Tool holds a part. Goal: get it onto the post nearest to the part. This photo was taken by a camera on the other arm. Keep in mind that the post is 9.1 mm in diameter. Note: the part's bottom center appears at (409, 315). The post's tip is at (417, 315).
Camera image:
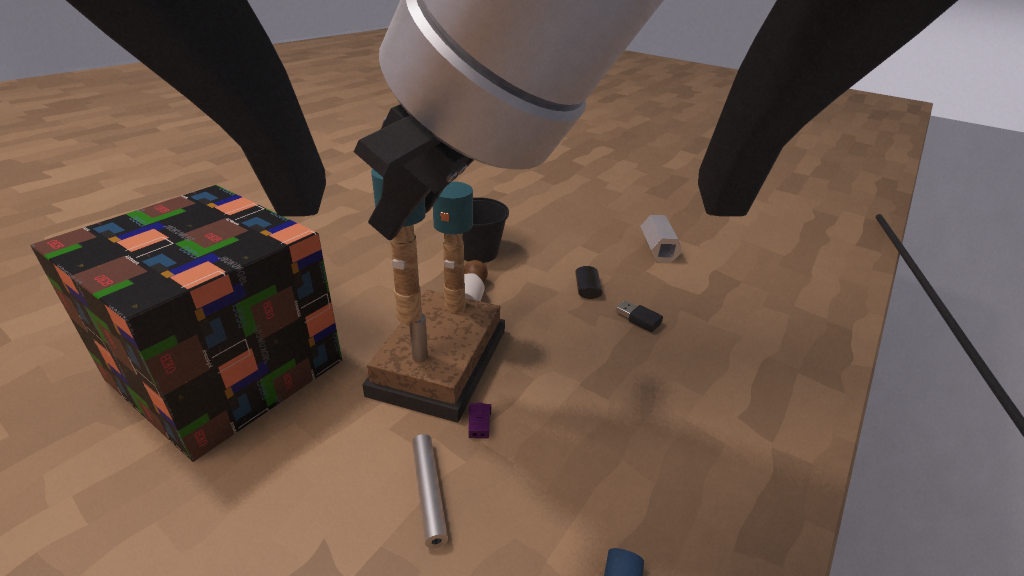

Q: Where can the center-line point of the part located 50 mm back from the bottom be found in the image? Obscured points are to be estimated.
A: (402, 235)

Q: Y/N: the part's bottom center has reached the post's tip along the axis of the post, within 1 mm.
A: Yes

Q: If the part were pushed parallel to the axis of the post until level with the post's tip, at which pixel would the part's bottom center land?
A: (409, 316)

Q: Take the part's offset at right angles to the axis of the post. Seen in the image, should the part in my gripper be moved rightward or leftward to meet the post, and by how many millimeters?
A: Rightward, 4.0 mm

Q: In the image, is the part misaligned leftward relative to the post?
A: Yes
